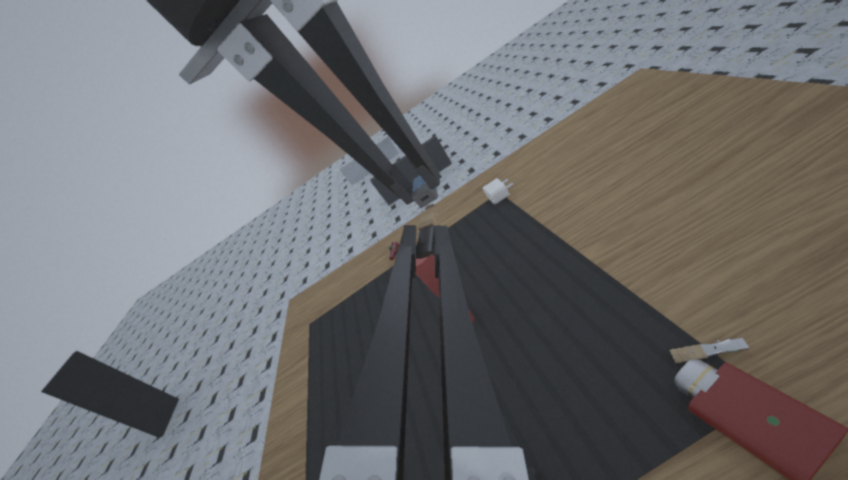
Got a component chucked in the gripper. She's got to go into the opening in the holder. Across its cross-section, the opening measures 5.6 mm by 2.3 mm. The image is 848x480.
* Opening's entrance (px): [424, 198]
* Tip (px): [430, 205]
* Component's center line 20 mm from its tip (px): [427, 226]
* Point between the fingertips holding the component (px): [425, 237]
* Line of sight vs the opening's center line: 32°
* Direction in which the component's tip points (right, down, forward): [0.08, -0.61, 0.79]
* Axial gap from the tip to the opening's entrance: 10.3 mm
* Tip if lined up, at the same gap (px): [424, 208]
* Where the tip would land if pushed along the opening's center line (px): [430, 196]
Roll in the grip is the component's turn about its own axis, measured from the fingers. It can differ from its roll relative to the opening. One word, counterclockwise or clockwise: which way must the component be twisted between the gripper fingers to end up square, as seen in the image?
clockwise
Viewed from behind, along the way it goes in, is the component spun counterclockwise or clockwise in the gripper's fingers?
counterclockwise
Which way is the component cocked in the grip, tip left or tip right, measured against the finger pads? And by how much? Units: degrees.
4° right
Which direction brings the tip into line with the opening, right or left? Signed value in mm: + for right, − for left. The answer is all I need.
-3.3
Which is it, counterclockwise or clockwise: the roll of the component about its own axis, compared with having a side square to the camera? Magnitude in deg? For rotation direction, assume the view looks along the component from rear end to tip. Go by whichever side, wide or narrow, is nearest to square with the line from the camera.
Unclear from this view: probably between 7° counterclockwise and 40° counterclockwise. A closer look or another angle would help.
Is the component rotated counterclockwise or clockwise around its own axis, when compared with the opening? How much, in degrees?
Unclear from this view: probably between 29° clockwise and 4° counterclockwise. I'd look again from closer, or from another side.
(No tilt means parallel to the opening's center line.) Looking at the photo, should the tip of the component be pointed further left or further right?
It should be pointed further left.
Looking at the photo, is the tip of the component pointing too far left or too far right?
It's pointing too far right.
